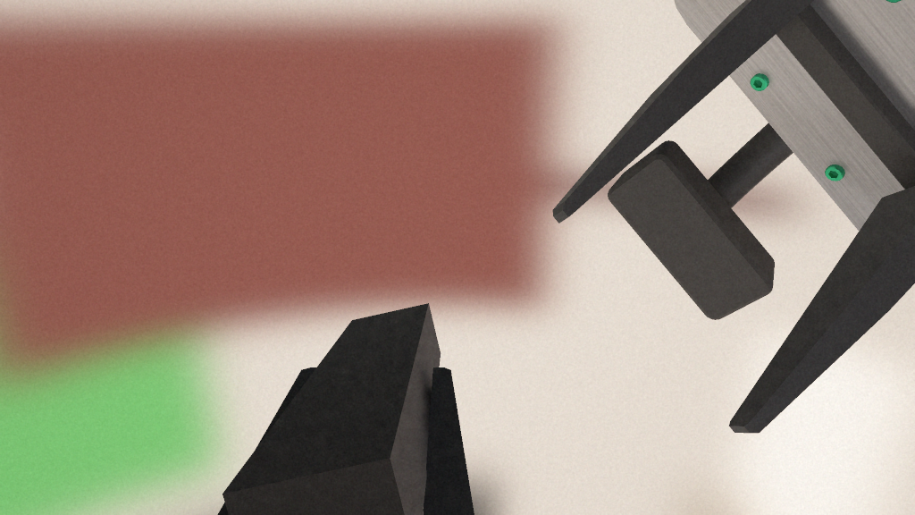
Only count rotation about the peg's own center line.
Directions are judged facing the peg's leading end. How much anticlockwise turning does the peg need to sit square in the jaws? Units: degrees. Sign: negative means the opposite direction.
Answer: 13

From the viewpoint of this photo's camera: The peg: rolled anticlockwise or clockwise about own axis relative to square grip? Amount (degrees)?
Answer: Anticlockwise, 13 degrees

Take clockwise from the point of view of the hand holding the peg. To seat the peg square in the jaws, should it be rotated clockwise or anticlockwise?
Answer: Clockwise

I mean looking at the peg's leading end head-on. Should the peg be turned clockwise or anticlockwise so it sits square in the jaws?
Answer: Anticlockwise

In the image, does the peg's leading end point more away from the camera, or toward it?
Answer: Away
